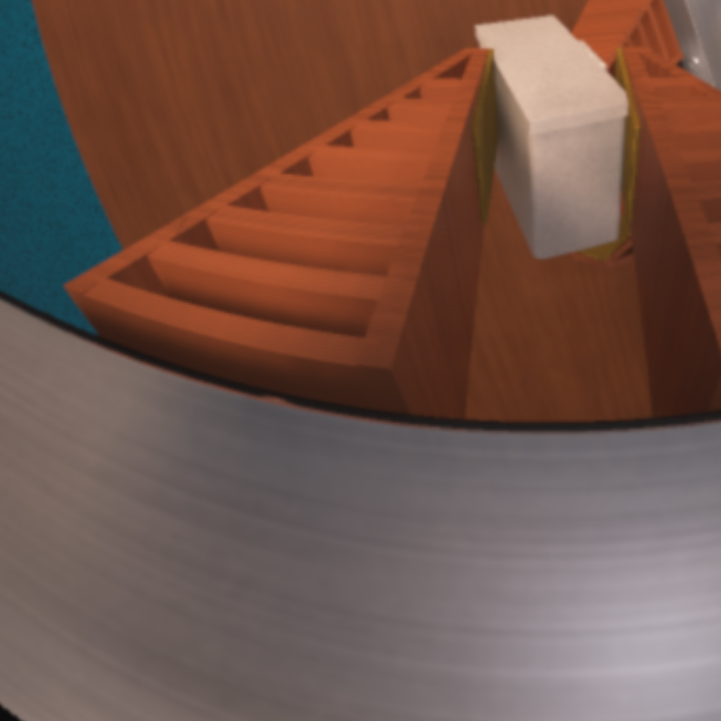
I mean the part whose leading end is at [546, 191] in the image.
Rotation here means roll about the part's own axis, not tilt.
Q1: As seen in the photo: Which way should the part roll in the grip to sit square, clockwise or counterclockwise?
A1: Clockwise
